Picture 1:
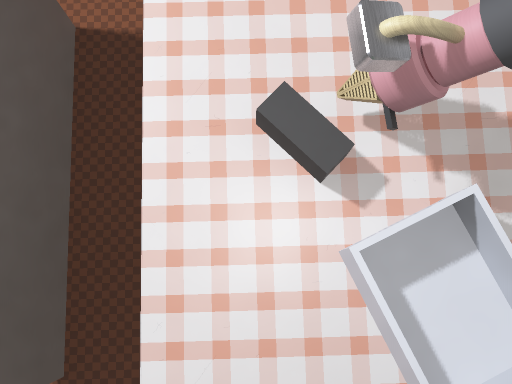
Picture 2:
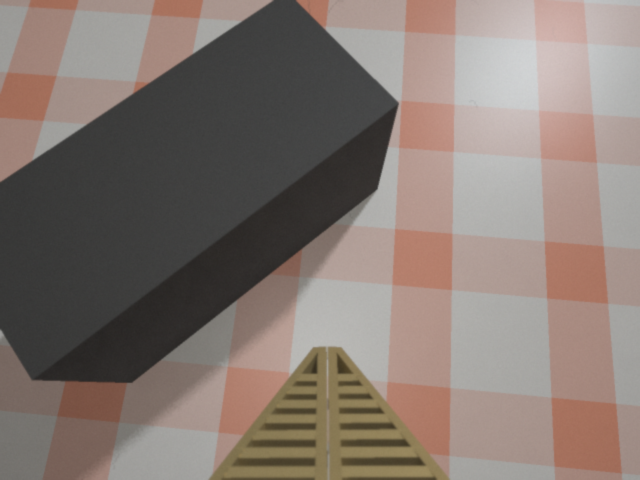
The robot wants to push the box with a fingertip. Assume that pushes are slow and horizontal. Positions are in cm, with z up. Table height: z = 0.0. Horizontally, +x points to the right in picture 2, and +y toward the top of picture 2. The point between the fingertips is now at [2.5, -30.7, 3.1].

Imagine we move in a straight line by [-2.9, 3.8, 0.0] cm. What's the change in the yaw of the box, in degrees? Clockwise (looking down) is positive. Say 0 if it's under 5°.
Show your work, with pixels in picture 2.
The push goes from [327, 373] to [208, 215].
In picture 2, it goes mostly up.
The center of mass is at [202, 203]. Projected to the push's height, it's at [196, 194].
The push's line passes through the center of mass.
Pushing up, through the center of mass, slides it with almost no turn.
Answer: 0

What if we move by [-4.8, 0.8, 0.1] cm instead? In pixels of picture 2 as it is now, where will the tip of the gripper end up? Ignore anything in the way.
[116, 337]
